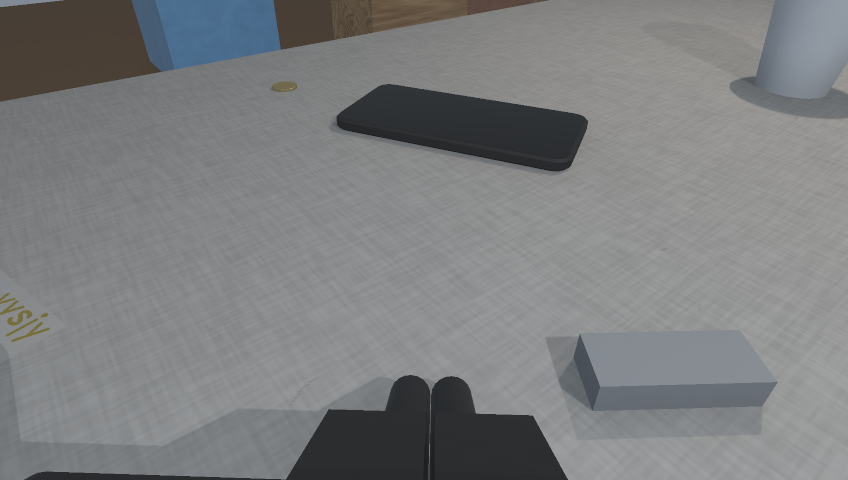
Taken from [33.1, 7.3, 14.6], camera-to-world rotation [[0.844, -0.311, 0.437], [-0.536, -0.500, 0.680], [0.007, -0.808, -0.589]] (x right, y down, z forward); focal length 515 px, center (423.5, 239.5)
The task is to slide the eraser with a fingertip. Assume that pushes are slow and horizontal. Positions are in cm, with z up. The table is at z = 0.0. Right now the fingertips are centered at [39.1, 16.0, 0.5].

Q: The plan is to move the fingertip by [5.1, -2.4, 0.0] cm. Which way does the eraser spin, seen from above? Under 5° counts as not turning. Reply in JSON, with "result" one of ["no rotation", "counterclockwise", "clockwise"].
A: {"result": "no rotation"}
